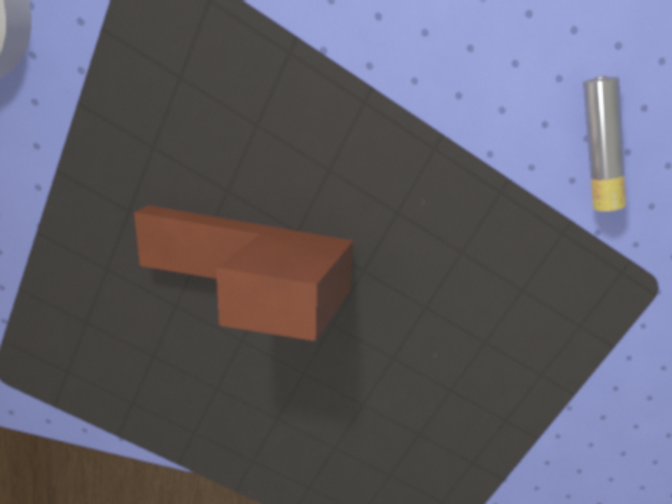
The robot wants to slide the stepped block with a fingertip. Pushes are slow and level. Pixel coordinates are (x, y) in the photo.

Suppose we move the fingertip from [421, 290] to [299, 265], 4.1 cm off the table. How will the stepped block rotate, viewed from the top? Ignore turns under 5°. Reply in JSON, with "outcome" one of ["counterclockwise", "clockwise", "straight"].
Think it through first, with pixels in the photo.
In the photo, it goes mostly left.
The center of mass is at [270, 271]. Projected to the push's height, it's at [260, 281].
The push's line passes above the center of mass.
Pushing left, above the center of mass, turns it counterclockwise.
Answer: {"outcome": "counterclockwise"}
